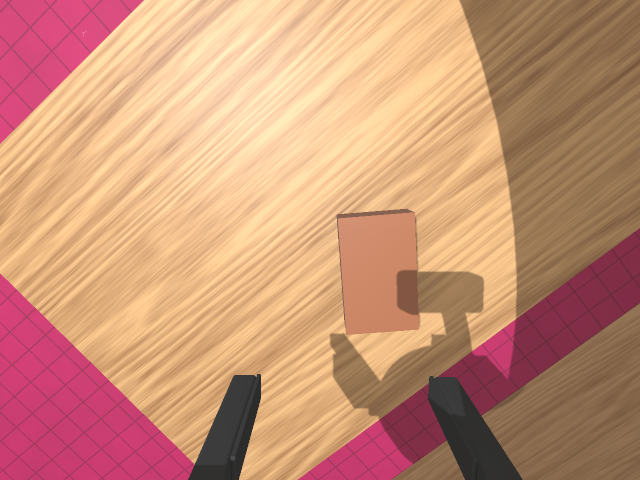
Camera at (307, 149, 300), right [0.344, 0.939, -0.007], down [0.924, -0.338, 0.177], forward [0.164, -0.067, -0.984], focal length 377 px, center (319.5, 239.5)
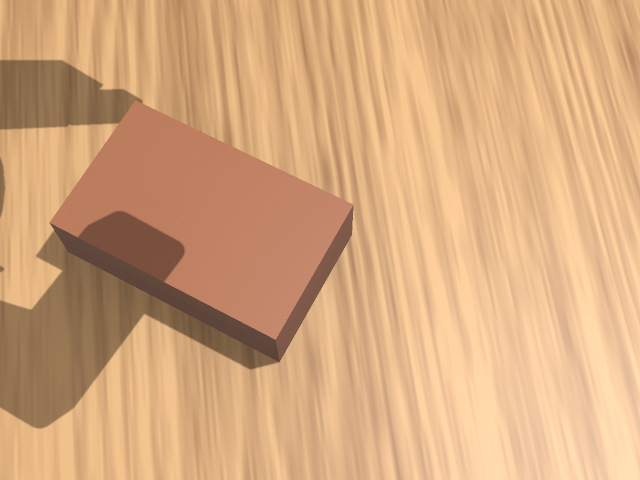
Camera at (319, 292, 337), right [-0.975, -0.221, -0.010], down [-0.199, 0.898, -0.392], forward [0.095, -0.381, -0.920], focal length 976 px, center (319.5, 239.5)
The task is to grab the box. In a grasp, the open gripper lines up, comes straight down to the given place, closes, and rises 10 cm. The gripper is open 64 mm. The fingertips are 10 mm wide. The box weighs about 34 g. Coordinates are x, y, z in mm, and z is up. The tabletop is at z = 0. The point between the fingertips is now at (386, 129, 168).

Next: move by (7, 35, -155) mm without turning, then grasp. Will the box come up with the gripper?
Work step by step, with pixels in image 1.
Open fingertips: (337, 269) and (418, 270)
Their height above the table: 13 mm
Way in: clear.
The fingers overlap it by 14 mm from their tips.
Width at the pads: 56 mm
Once gripped, the pads press on it about 5° from head-on.
Weight: about 34 g
Center of mass: (376, 270), 1 mm horizontally from the middle of where it's gripped
The pads can hold that.
Answer: Yes
